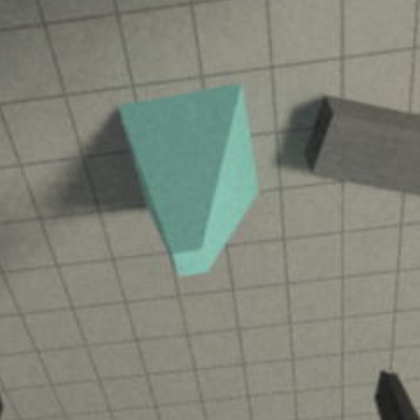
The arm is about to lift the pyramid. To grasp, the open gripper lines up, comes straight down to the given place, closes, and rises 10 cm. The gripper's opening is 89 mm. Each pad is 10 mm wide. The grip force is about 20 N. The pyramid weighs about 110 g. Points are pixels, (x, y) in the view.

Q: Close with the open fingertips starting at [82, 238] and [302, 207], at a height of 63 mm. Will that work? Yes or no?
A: Yes
